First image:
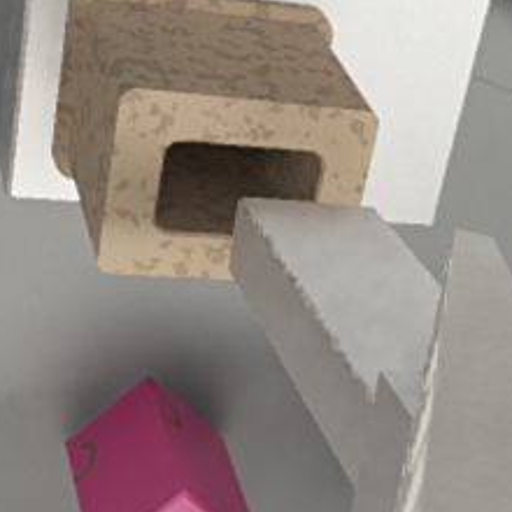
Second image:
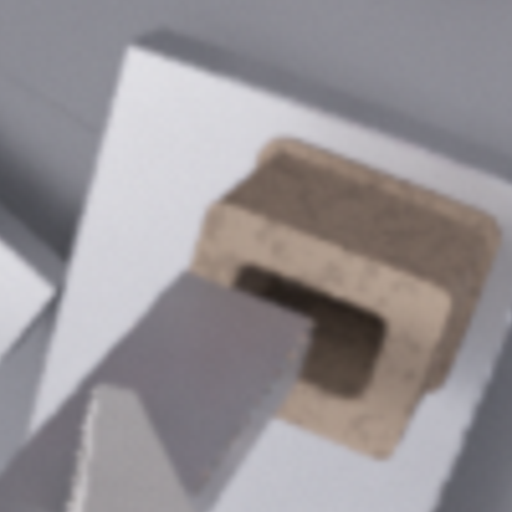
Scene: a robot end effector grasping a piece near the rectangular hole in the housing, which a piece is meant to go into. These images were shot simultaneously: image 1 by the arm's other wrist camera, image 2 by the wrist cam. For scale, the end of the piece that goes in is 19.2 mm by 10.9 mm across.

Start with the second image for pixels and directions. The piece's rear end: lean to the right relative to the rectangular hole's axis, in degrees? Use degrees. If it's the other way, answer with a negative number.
-2
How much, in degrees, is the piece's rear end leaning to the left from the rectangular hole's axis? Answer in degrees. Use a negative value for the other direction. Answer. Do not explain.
2
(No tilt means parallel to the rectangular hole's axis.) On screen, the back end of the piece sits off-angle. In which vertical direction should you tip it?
Up
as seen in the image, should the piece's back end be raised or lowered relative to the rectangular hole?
it should be raised.
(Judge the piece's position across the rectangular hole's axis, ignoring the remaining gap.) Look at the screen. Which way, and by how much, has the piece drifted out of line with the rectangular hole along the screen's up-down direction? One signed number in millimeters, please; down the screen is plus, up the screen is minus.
-3.1 mm
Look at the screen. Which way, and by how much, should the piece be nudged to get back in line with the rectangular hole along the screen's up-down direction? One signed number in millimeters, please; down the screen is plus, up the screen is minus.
+3.1 mm
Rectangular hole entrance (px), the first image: (239, 192)
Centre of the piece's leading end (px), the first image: (302, 239)
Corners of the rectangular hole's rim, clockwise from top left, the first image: (167, 140), (325, 153), (306, 241), (152, 231)
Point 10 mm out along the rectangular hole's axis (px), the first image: (255, 227)
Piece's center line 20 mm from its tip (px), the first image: (346, 301)
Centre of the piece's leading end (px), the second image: (237, 329)
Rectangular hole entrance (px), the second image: (301, 333)
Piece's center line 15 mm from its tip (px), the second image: (197, 379)
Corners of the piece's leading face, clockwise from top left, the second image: (179, 267), (315, 321), (293, 390), (161, 336)
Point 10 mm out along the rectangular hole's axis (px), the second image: (281, 357)
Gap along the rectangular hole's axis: 10.0 mm
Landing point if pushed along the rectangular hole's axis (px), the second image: (258, 305)
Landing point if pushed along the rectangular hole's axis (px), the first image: (285, 205)
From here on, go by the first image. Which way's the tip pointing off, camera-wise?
Away from the camera.
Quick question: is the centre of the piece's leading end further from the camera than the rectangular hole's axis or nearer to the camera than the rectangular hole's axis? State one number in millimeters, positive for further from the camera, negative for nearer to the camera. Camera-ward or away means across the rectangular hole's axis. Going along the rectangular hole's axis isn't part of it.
4.9
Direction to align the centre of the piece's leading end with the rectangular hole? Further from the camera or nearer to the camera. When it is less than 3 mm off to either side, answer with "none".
Nearer
